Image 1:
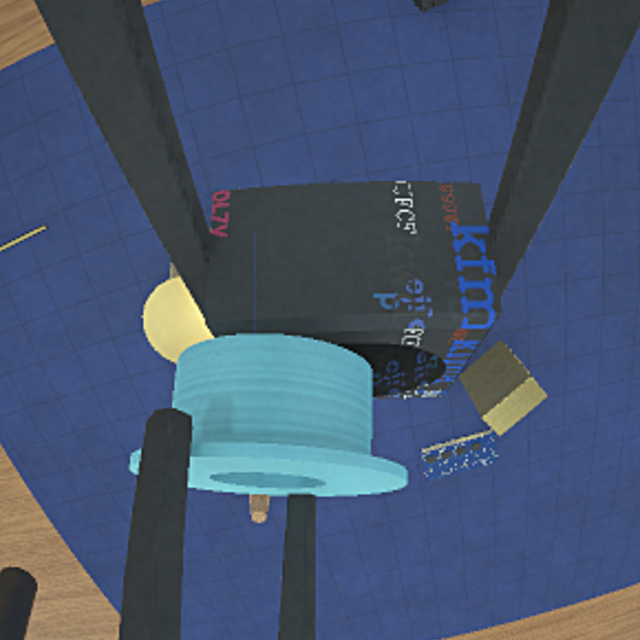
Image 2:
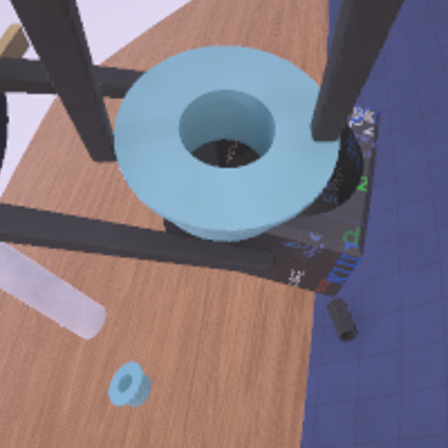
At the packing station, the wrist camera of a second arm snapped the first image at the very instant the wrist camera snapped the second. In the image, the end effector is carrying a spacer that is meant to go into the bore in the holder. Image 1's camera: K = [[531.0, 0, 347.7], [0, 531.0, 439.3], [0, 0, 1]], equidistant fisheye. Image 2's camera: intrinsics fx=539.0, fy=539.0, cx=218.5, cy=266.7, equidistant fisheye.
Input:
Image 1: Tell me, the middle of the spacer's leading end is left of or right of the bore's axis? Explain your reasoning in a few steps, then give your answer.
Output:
Leading end at (274,372), bore at (352,375)
Gap along the axis ≈ 3.3 mm
Pushed straight in, it lands at (274,356)
Its miss has a component of 77.0 px left
Scale that way ≈ 4.91 px/mm
Offset = 77.0 / 4.91 = 15.7 mm
Final answer: left
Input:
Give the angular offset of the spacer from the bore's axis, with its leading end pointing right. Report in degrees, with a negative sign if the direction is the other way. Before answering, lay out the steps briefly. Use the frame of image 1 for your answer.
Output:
Leading end at (274,372)
20 mm back along its center line: (268,477)
If it were straight, that would be at (276,477)
The difference has a component of 7.8 px left
At about 5.47 px/mm, that's 7.8 / 5.47 = 1.4 mm
Its rear end leans asin(1.4 / 20) = 4° that way, so its leading end points right
Final answer: 4
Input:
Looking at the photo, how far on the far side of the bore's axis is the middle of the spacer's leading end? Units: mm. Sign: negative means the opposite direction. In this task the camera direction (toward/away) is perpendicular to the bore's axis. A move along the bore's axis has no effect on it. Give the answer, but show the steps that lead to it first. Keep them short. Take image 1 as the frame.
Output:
Image 1: leading end at (274,372), bore at (352,375)
Image 2: leading end at (225,174), bore at (291,150)
Let g be the gap along the axis, d the offset away from image 1's camera, and s the offset to the right in image 1
s ≈ -15.7 mm
In image 1 it looks -1.4 mm out along the axis: 0.96 g + 0.29 d + 0.02 s = -1.4
In image 2 it looks -14.3 mm across the axis (right is positive): 1.0 d - 0.01 s = -14.3
Solving: g = 3.2 mm, d = -14.5 mm
Final answer: -14.5
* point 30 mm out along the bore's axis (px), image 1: (358,514)
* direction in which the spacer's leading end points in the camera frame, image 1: [0.03, -0.98, 0.21]
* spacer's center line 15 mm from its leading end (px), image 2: (226,141)
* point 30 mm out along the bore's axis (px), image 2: (314,74)
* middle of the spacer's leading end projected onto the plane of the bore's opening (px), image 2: (224,181)
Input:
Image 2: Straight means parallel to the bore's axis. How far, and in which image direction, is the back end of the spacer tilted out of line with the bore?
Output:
2° to the left
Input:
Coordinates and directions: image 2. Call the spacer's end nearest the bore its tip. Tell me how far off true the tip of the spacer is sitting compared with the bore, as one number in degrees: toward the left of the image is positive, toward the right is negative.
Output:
-2°
